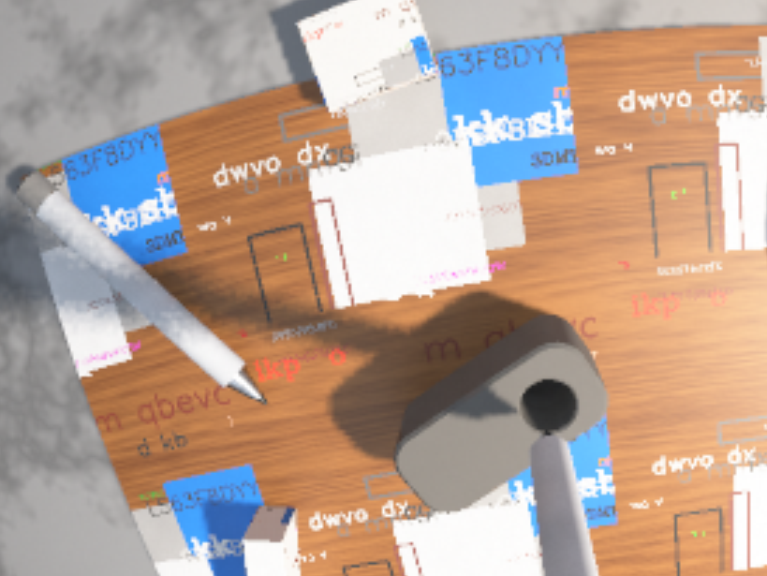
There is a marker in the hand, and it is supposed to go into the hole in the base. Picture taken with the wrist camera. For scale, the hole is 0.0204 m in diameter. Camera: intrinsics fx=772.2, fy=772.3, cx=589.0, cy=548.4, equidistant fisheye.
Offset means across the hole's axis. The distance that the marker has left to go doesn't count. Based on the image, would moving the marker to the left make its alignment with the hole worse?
Yes
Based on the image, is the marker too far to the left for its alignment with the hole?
Yes
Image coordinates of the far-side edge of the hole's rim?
[552, 431]
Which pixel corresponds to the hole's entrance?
[548, 406]
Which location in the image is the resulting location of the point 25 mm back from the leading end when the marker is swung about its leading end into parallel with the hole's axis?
[551, 463]
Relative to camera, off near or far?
Far
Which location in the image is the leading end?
[545, 431]
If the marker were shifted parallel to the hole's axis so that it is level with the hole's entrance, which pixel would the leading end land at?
[543, 418]
